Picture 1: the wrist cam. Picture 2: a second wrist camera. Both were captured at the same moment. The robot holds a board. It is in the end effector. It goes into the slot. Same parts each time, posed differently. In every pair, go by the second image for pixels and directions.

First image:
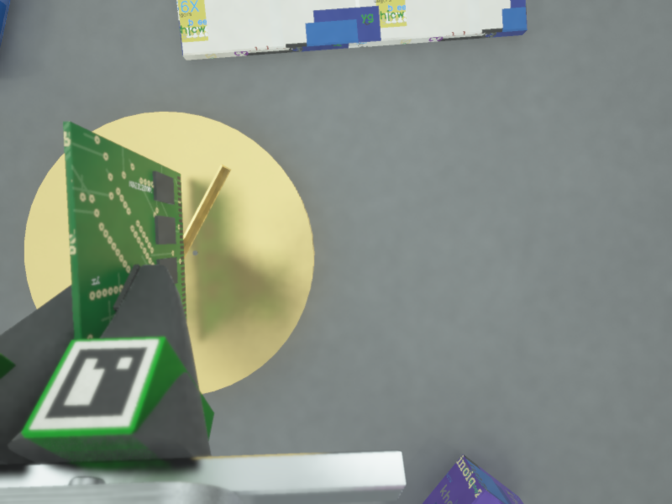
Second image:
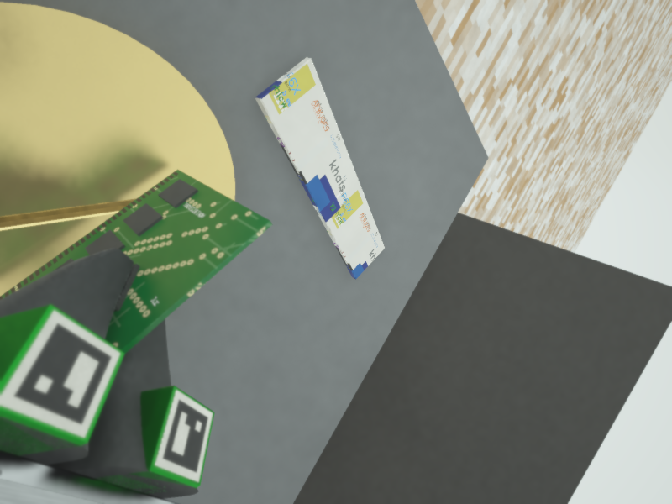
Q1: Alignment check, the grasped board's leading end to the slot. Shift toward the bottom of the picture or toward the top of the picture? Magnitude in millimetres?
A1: Up, 4.2 mm

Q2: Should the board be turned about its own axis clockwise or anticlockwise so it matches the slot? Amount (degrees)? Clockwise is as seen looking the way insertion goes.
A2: Clockwise, 30 degrees

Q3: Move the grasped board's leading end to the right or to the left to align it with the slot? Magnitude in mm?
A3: Right, 5.5 mm
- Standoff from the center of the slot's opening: 6.5 mm

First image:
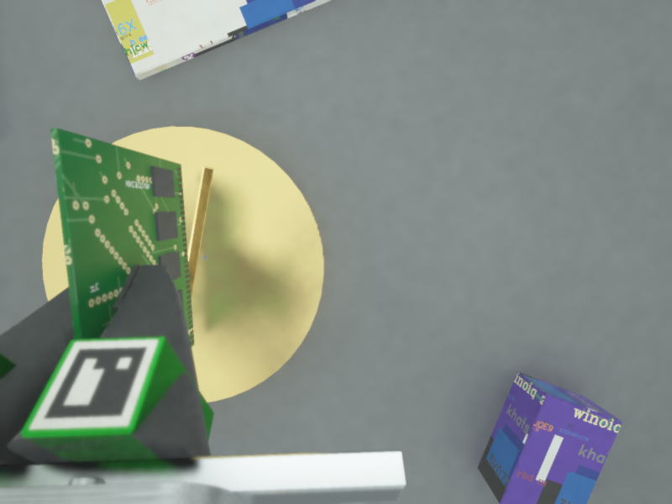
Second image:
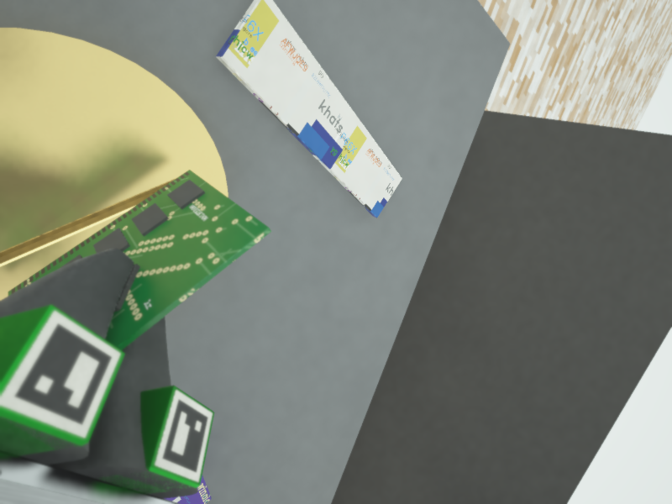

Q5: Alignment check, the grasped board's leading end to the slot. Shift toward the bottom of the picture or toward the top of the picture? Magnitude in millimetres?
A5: Up, 0.8 mm

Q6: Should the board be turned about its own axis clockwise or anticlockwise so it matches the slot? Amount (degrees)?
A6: Clockwise, 13 degrees

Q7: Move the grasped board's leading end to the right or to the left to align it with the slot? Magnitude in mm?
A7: Left, 0.2 mm
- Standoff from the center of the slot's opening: 9.6 mm

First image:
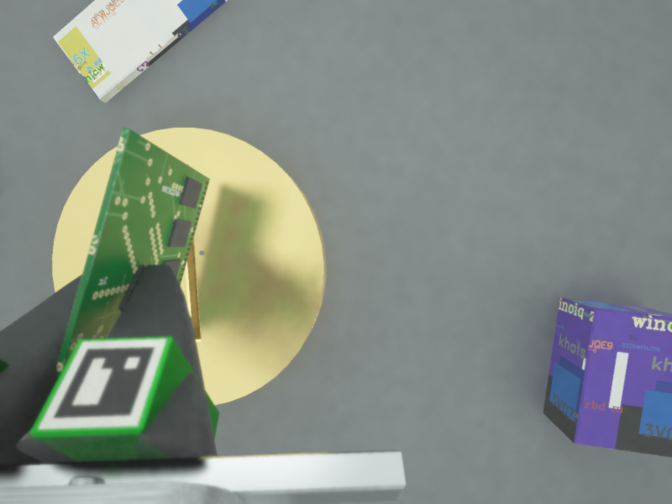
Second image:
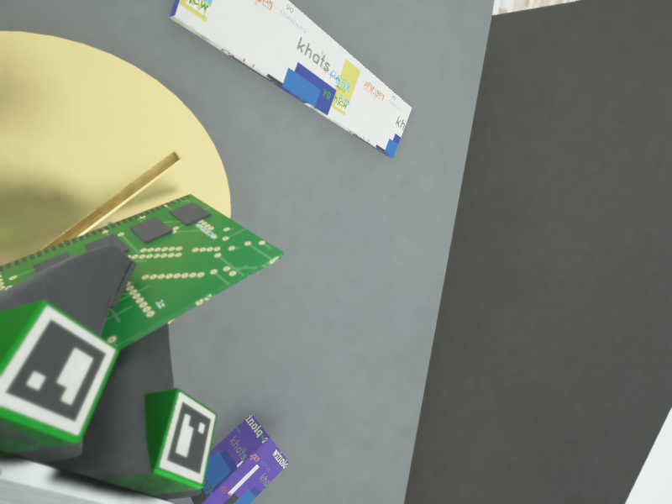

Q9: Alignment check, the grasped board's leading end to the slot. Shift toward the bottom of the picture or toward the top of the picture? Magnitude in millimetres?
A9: Up, 3.5 mm

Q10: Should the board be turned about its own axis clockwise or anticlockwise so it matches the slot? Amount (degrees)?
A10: Anticlockwise, 19 degrees

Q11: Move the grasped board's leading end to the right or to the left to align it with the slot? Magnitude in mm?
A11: Right, 3.0 mm
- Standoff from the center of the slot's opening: 8.7 mm

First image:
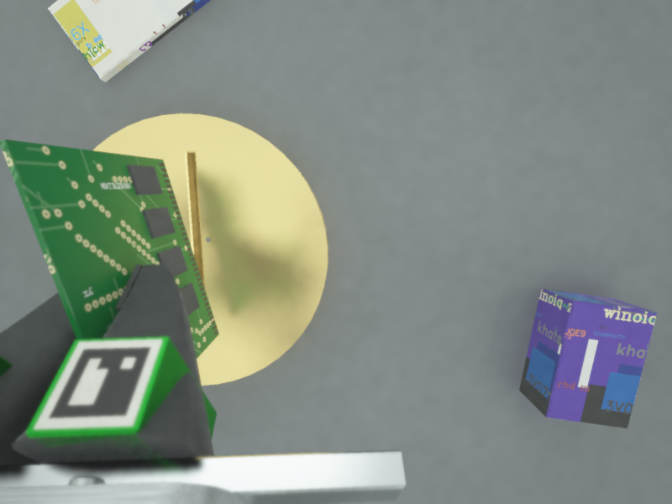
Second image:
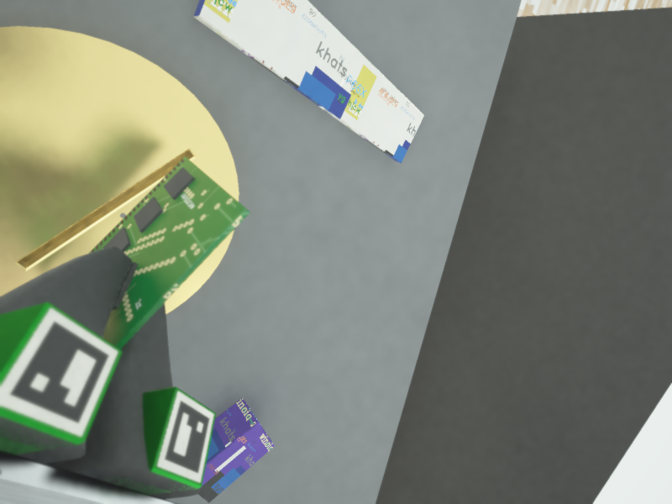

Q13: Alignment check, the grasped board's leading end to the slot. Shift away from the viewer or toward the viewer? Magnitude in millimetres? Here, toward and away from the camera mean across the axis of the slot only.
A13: Toward, 3.3 mm

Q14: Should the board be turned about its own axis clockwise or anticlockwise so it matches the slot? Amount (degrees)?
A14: Clockwise, 12 degrees

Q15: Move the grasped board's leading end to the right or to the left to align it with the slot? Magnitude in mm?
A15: Right, 2.5 mm
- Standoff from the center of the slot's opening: 12.8 mm

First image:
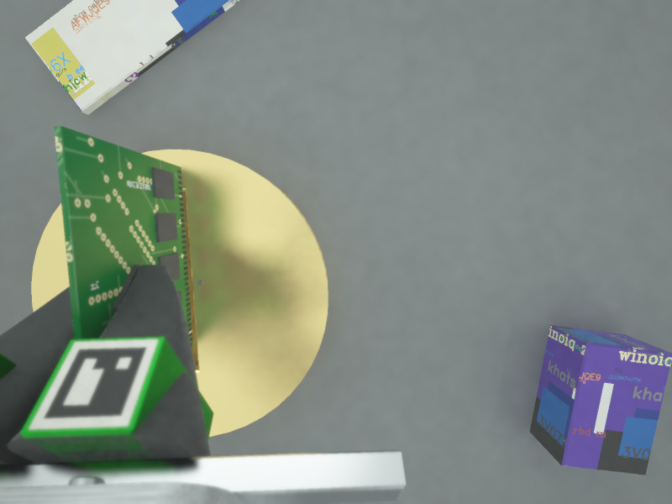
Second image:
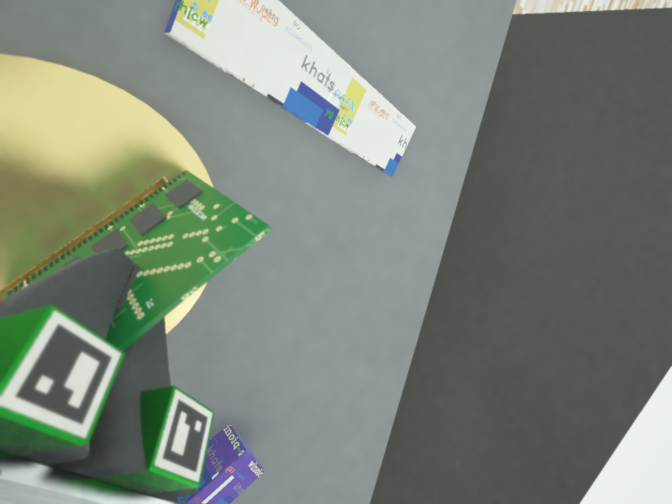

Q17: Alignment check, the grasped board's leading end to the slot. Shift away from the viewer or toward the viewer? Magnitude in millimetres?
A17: Away, 2.7 mm

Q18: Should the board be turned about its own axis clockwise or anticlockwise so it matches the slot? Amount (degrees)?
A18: Anticlockwise, 1 degree

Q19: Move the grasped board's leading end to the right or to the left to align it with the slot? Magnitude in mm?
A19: Left, 8.9 mm
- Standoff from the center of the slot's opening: 0.9 mm
